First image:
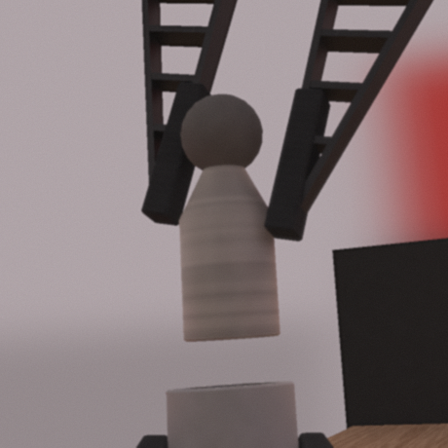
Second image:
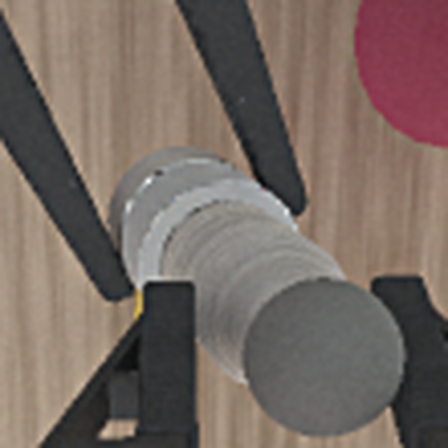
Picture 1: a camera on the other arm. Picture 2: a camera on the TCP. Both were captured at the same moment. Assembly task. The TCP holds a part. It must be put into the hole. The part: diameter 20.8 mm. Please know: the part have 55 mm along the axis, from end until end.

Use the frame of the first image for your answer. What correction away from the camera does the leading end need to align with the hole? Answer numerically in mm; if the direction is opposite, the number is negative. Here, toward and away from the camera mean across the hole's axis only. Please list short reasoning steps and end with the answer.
The first image: leading end at [232, 338], hole at [230, 385]
The second image: leading end at [227, 268], hole at [222, 264]
Let g be the gap along the axis, d the offset away from the first image's camera, and s the offset to the right in the first image
s ≈ 0.9 mm
In the first image it looks 9.7 mm out along the axis: 1.0 g + 0.02 d = 9.7
In the second image it looks 0.9 mm out along the axis: 0.38 g + 0.88 d - 0.3 s = 0.9
Solving: g = 9.8 mm, d = -2.9 mm
Final answer: 2.9
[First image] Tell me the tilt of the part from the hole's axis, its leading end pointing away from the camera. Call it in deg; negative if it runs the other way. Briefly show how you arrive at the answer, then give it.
If it were straight, the part would be seen about 92° from end-on
It's seen about 89° from end-on
Its back end leans 92 - 89 = 3° nearer to the camera, so its leading end points further from the camera
Final answer: 3
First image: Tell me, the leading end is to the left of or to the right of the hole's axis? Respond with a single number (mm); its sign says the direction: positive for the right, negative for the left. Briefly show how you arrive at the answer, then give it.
Leading end at [232, 338], hole at [230, 385]
Gap along the axis ≈ 9.7 mm
Pushed straight in, it lands at [234, 385]
Its miss has a component of 4.2 px to the right
Scale that way ≈ 4.69 px/mm
Offset = 4.2 / 4.69 = 0.9 mm
Final answer: 0.9
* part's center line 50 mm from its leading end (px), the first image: [221, 115]
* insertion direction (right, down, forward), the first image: [0.07, 0.96, -0.26]
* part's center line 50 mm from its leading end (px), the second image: [336, 370]
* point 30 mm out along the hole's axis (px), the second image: [279, 323]
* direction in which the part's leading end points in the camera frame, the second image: [-0.18, -0.30, 0.94]
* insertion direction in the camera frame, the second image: [-0.20, -0.35, 0.92]
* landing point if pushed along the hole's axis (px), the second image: [211, 251]
